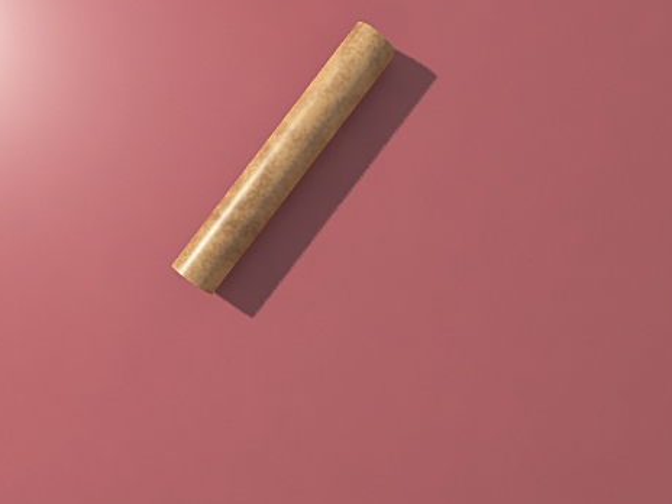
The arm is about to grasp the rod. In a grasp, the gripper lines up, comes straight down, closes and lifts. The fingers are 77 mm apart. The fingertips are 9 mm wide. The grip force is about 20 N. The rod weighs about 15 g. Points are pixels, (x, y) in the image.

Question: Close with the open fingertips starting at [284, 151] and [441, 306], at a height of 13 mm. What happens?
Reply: A finger hits the rod on the way in.
